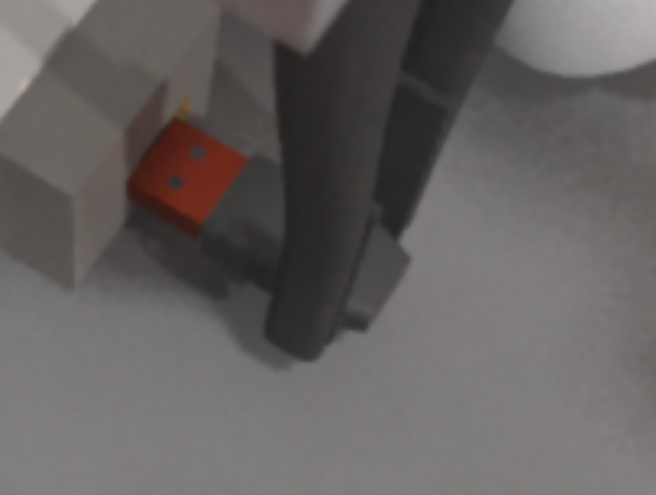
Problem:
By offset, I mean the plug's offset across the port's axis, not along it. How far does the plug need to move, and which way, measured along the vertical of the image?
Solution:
3.3 mm toward the top

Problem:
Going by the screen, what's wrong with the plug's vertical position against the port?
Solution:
It's low

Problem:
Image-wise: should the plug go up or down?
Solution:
Up
